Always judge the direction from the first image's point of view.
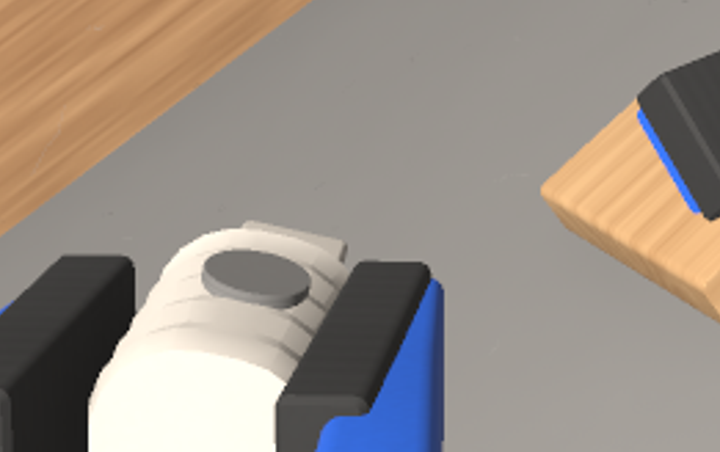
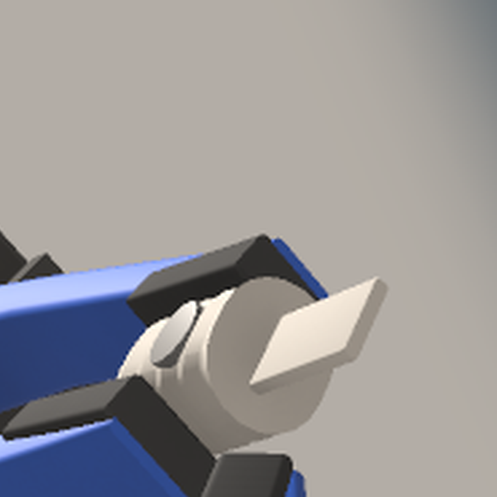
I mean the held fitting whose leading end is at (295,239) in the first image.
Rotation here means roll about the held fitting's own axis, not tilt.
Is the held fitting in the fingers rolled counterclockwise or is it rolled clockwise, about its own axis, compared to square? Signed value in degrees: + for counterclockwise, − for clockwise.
-13
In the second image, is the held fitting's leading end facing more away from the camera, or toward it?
toward
